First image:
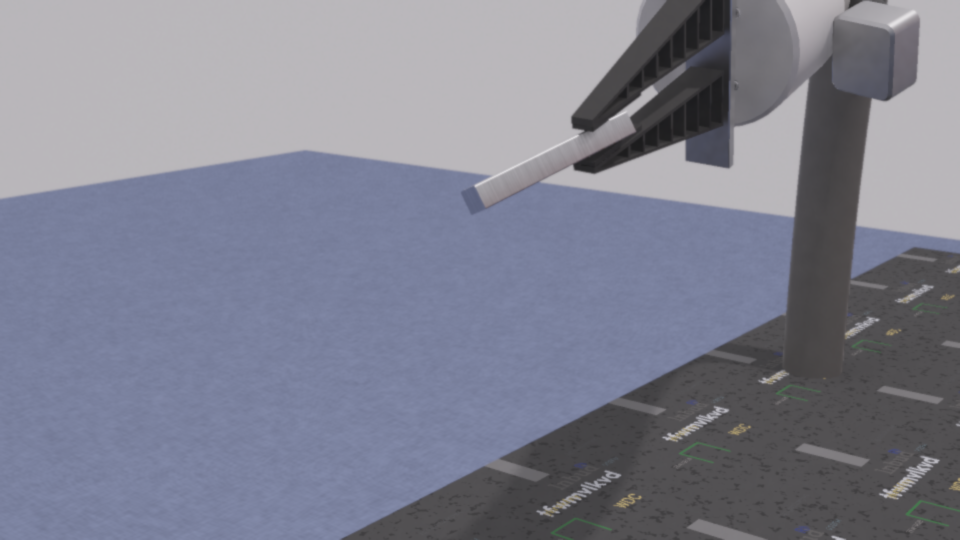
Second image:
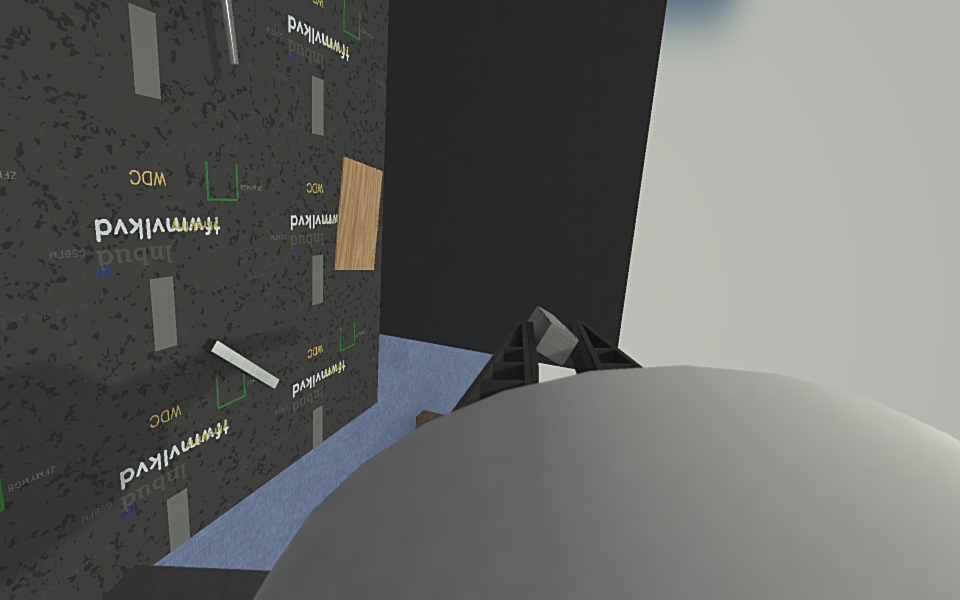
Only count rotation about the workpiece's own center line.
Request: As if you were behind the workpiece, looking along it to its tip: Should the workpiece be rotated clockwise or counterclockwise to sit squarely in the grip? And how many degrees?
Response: 31 degrees counterclockwise
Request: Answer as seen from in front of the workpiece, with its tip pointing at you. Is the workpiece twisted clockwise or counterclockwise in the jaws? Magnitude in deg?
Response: 31 degrees counterclockwise
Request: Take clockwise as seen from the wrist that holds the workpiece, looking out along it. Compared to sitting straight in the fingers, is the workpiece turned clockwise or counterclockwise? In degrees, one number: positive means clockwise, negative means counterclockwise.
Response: +31
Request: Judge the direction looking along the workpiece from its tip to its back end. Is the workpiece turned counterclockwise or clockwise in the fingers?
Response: Counterclockwise
